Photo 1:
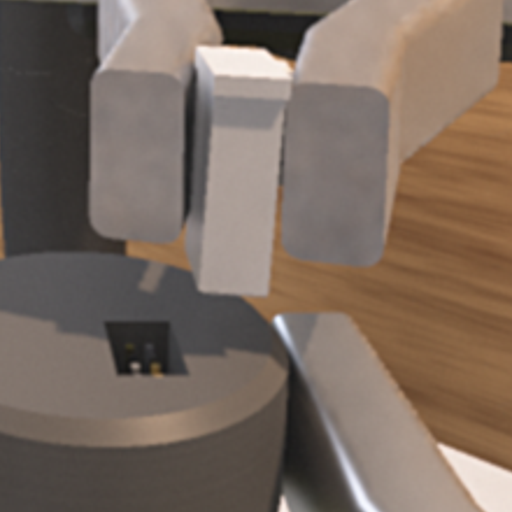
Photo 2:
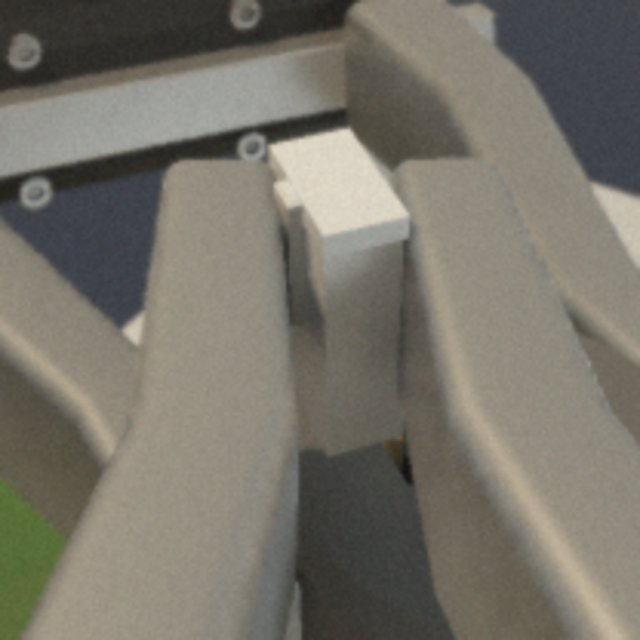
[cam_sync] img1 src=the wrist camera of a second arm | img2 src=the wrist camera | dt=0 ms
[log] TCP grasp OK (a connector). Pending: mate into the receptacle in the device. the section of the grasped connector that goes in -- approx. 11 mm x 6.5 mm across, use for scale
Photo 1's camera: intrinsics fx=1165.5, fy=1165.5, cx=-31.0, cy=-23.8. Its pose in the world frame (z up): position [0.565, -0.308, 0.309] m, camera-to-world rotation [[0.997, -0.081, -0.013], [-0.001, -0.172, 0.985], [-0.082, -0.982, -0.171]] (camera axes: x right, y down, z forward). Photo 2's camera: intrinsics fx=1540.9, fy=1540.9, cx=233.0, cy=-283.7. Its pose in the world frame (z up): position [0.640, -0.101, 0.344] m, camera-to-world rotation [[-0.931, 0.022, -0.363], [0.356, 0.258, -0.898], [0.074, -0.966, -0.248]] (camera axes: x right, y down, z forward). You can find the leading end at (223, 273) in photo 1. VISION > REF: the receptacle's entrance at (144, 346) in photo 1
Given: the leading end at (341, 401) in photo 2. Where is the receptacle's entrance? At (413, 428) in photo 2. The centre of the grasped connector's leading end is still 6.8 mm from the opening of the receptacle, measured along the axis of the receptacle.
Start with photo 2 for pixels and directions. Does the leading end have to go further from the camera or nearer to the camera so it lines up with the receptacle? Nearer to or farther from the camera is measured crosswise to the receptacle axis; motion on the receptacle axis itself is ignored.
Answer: further

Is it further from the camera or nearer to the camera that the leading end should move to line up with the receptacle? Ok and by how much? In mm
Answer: 5.4 mm further

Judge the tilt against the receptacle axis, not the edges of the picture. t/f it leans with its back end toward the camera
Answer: true

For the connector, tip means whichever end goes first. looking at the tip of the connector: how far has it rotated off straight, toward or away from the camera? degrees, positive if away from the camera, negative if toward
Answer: +2°

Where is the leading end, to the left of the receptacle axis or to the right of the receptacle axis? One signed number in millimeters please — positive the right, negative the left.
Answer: -6.3

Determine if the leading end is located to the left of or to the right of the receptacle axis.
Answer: left

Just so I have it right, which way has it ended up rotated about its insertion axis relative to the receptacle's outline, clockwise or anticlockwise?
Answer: Clockwise

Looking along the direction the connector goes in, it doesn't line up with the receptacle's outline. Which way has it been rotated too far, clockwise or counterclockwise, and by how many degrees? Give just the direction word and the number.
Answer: clockwise 3

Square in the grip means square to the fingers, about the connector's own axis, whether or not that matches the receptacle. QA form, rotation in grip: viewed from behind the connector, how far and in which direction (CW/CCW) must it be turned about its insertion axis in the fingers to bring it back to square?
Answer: 16° CW

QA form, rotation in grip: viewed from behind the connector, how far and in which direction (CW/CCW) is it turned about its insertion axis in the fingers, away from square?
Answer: 16° CCW
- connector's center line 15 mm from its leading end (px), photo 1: (235, 128)
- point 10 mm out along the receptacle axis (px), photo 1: (146, 251)
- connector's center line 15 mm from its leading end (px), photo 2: (338, 250)
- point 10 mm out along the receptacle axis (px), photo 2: (418, 331)
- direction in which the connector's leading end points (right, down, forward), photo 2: [0.04, 0.95, 0.31]
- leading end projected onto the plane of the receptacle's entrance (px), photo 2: (339, 468)
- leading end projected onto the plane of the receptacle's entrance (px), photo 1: (221, 337)

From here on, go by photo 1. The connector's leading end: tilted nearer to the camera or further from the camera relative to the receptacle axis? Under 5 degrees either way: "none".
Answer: none

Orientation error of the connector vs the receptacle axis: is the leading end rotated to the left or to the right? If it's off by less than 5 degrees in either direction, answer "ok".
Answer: ok
